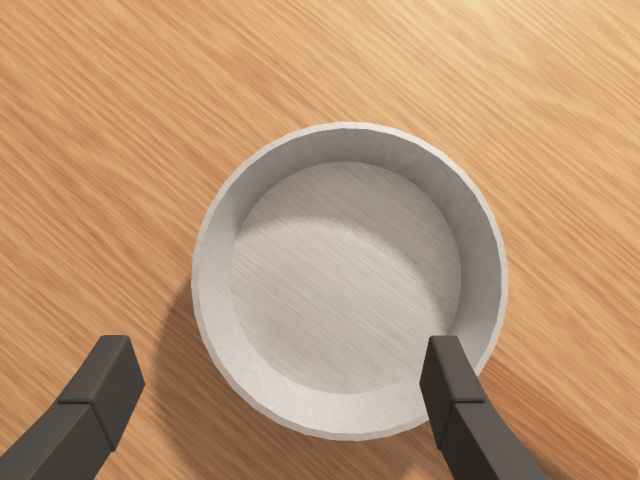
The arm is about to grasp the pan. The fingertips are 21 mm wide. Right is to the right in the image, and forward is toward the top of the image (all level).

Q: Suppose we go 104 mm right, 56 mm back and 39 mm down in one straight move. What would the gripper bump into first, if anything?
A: Nothing
